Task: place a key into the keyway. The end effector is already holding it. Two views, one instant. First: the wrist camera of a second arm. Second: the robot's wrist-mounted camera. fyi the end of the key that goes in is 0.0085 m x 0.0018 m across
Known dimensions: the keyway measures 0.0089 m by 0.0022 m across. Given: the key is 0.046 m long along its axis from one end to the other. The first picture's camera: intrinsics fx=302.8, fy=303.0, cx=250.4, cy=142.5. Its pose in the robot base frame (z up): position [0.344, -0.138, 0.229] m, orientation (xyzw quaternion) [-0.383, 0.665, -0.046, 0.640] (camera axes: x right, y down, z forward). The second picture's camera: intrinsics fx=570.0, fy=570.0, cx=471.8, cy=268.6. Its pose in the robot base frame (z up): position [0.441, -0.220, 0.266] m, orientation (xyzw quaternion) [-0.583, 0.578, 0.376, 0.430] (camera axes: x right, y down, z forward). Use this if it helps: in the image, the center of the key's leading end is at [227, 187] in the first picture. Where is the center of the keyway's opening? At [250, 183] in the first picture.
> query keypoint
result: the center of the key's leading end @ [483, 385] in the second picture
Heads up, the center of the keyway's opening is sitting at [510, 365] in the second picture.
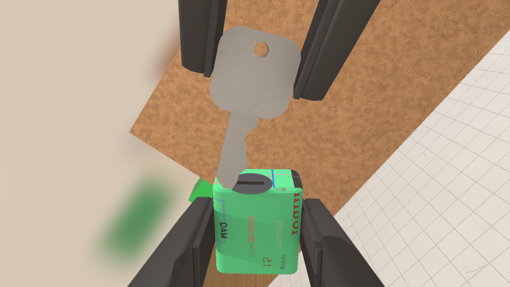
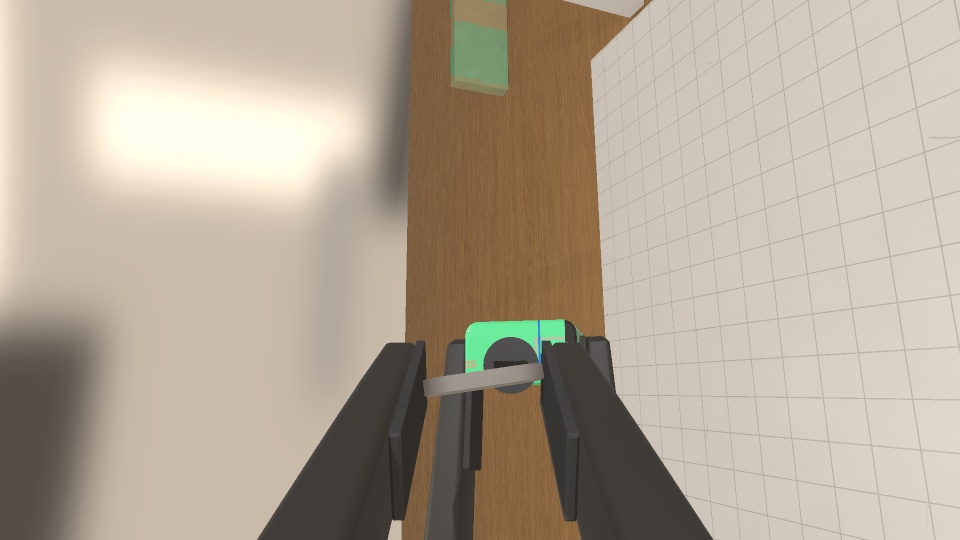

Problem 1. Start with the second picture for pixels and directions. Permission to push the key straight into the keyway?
No. Tilt the key's back end 13 degrees left and 2 degrees down in the image, pivoting on its tip. Twist it 8 degrees clockwise, as seen from its back end. Move the key 6.9 mm right and 5.2 mm up in the image. Then guide it straight in.
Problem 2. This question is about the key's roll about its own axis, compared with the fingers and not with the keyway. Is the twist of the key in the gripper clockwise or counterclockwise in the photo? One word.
counterclockwise
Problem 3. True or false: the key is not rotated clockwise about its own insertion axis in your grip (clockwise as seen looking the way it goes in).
True
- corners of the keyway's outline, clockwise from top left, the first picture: [237, 181], [264, 181], [264, 184], [236, 184]
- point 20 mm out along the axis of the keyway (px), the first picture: [250, 124]
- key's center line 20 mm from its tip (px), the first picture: [242, 126]
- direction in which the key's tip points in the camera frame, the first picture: [-0.23, 0.92, 0.31]
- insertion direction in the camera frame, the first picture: [0.00, 0.94, 0.35]
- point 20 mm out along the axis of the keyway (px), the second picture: [493, 363]
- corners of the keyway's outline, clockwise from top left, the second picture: [493, 361], [527, 360], [527, 369], [493, 369]
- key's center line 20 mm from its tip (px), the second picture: [483, 383]
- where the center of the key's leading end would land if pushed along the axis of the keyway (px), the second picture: [484, 385]
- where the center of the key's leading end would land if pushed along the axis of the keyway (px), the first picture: [227, 190]
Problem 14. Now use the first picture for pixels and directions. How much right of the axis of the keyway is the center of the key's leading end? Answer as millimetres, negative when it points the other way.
-7.2
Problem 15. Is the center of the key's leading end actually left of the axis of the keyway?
yes
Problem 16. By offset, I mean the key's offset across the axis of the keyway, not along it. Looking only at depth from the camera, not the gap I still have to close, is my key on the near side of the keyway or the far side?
It's on the near side.
